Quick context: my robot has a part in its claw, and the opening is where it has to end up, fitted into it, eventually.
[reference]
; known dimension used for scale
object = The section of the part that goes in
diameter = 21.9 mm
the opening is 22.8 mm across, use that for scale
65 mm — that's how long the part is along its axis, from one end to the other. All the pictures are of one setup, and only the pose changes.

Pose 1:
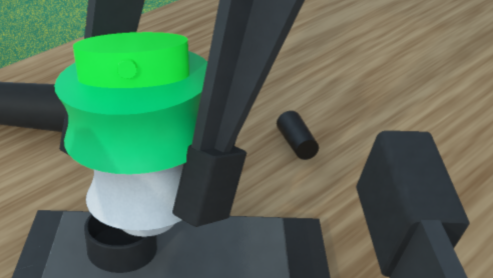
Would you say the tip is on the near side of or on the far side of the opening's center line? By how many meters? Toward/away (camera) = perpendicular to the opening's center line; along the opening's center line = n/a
0.000 m
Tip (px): [147, 217]
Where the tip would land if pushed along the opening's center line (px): [147, 223]
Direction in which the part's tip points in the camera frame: [0.10, 0.84, 0.54]

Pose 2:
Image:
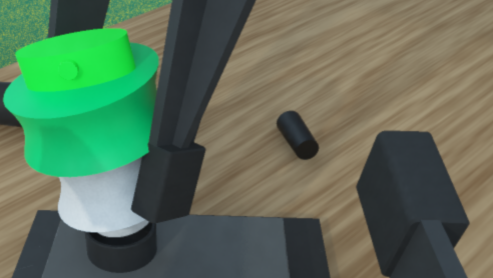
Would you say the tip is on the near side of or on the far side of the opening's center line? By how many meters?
Near side, 0.004 m
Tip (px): [123, 217]
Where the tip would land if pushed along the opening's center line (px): [124, 230]
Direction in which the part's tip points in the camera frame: [0.24, 0.82, 0.52]

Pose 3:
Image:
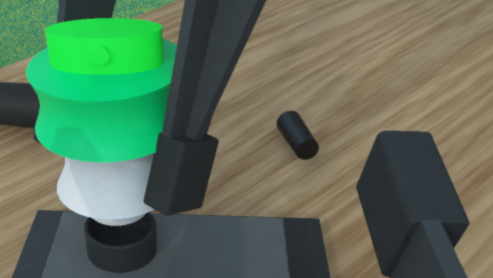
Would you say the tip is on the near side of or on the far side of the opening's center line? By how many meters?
0.000 m
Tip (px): [118, 206]
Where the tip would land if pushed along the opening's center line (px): [119, 224]
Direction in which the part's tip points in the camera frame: [0.07, 0.83, 0.55]

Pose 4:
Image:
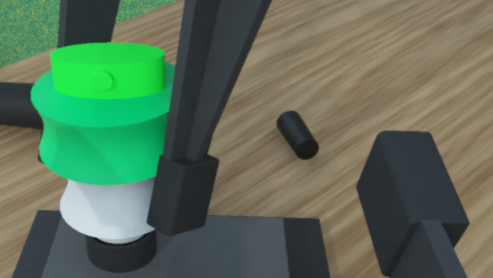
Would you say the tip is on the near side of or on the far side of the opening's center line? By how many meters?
0.000 m
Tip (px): [120, 223]
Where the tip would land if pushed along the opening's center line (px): [120, 224]
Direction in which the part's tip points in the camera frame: [0.06, 0.83, 0.56]

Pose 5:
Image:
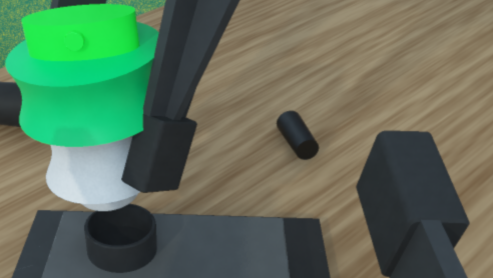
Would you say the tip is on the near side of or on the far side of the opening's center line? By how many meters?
Far side, 0.005 m
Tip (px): [108, 192]
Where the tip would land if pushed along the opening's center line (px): [110, 216]
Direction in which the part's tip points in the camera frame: [0.13, 0.83, 0.55]

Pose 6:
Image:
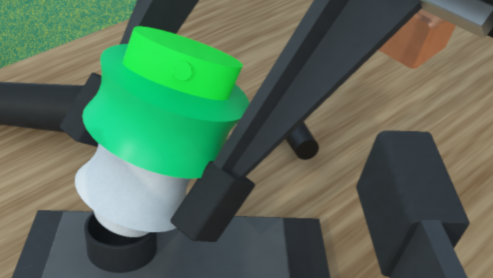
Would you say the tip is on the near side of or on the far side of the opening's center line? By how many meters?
Near side, 0.002 m
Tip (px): [123, 217]
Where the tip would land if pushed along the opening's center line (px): [124, 226]
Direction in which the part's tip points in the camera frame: [-0.29, 0.82, 0.50]

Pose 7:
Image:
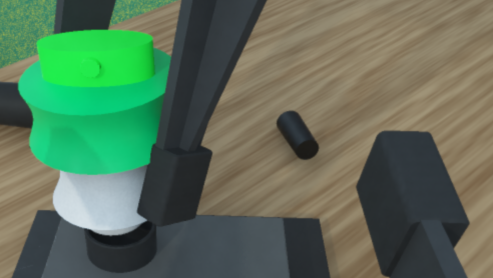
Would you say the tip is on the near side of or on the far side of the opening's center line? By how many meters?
Near side, 0.001 m
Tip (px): [114, 215]
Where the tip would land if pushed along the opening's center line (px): [115, 226]
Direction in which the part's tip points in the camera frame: [0.09, 0.82, 0.56]

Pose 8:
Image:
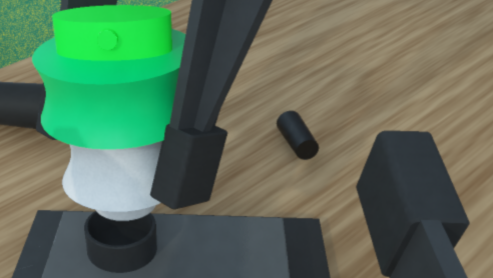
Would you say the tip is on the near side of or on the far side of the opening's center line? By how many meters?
Near side, 0.004 m
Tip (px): [125, 202]
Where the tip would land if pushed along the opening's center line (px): [127, 231]
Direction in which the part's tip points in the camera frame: [0.07, 0.86, 0.51]
